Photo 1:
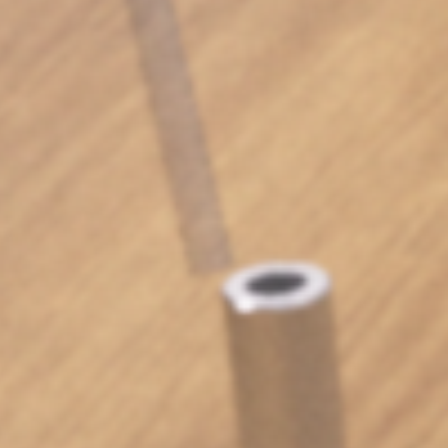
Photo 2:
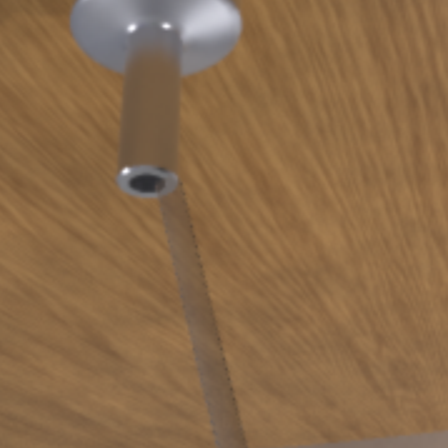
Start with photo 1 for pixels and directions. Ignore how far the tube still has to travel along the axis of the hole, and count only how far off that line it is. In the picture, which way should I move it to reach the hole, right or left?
right
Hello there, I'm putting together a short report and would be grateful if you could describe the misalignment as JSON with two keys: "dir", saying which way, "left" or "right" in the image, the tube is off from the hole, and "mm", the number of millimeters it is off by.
{"dir": "left", "mm": 6}
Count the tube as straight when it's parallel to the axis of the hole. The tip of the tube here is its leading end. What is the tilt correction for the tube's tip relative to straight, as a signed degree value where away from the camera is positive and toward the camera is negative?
+12°
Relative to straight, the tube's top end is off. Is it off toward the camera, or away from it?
away
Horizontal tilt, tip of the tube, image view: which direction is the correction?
Left
